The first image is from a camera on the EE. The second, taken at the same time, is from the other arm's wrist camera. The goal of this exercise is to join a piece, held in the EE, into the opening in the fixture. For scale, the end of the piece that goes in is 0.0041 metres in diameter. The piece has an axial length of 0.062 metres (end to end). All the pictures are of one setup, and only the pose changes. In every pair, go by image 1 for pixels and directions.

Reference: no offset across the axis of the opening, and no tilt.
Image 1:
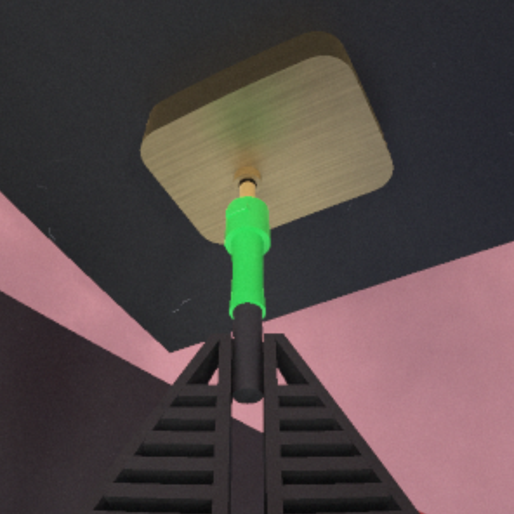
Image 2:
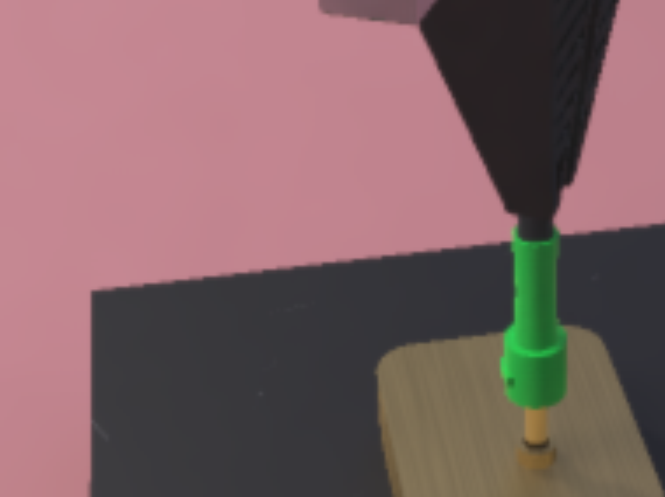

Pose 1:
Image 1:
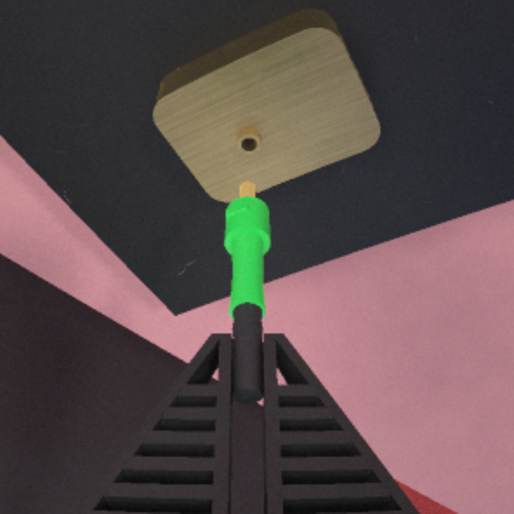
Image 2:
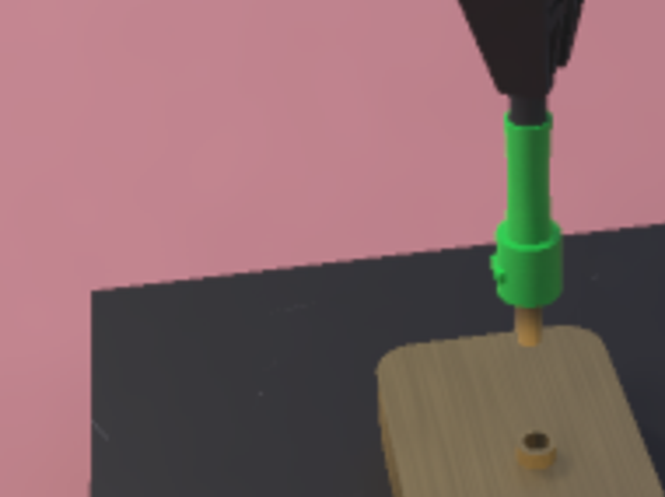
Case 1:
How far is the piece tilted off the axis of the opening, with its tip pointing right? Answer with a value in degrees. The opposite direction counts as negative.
0.0
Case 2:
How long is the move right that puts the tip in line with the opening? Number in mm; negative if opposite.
0.4
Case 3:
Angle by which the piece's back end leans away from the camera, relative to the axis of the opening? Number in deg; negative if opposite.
0.0

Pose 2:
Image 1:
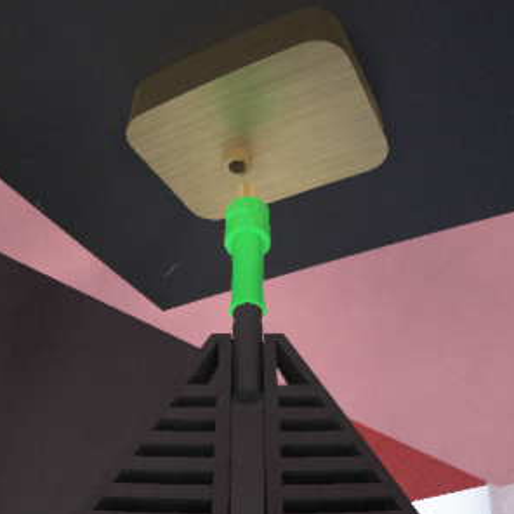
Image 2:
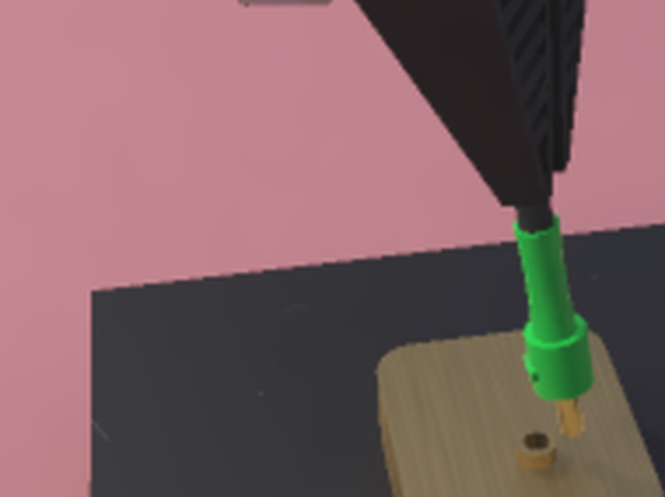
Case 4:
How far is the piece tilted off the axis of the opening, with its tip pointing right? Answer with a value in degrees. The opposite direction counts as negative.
0.3
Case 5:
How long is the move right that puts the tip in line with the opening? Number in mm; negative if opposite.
-2.6
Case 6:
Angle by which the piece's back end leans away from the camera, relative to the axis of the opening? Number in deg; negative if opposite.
-8.6

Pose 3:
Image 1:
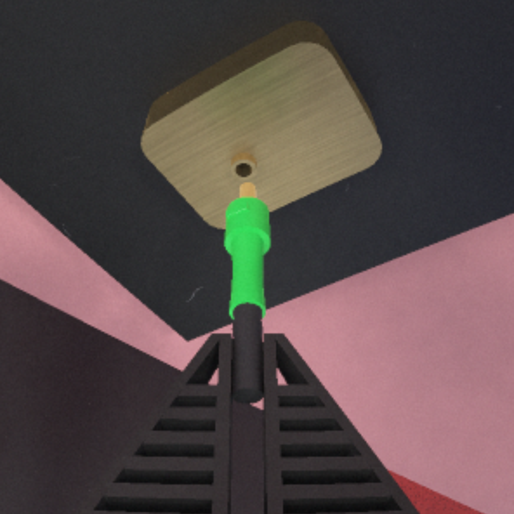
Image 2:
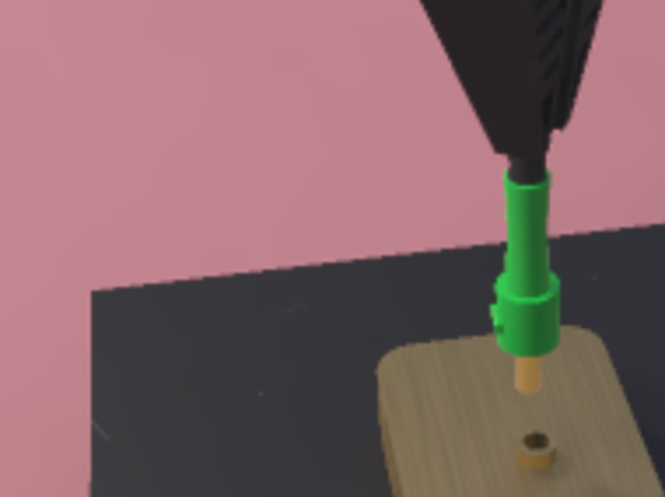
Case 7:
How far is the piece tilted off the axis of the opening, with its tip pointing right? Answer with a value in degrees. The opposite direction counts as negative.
0.0
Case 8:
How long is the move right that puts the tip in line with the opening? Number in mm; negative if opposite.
-1.1
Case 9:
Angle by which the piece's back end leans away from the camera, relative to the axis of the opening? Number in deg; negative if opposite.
0.0

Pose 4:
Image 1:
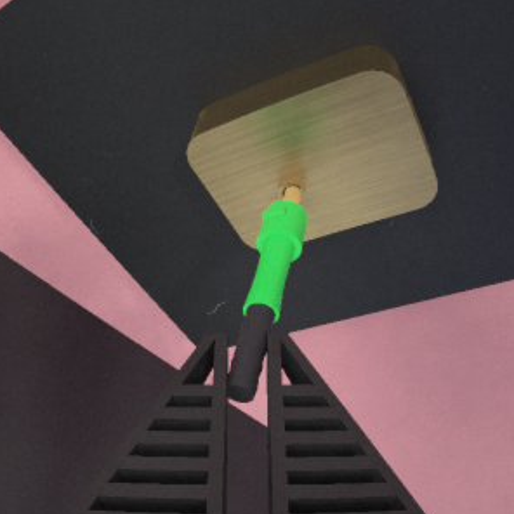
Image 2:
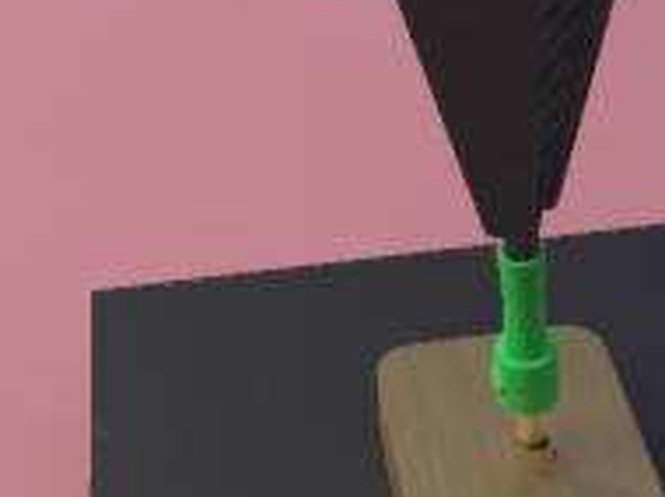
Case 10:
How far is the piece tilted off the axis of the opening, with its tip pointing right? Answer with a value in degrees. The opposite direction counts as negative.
6.4
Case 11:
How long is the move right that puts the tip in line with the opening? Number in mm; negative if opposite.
-0.5
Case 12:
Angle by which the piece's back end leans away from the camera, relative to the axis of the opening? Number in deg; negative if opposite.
-0.3

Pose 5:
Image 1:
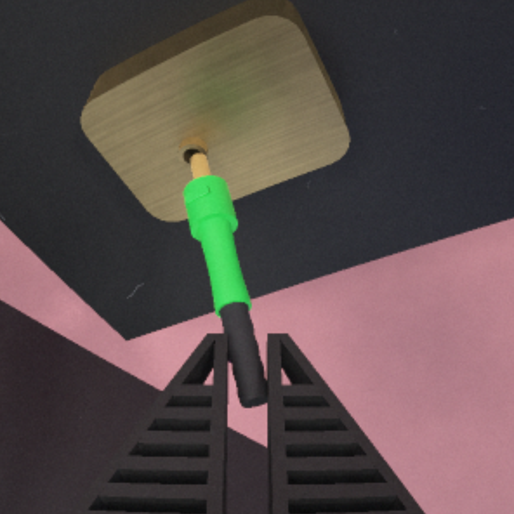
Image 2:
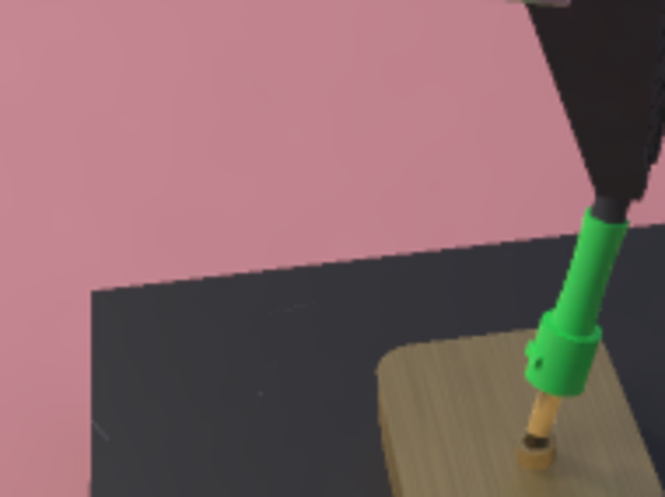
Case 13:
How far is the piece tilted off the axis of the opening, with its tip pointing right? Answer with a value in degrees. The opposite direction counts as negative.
-14.4
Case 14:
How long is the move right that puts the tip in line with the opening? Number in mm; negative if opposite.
-1.4
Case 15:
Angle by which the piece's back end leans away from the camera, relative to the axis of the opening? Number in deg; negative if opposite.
11.0
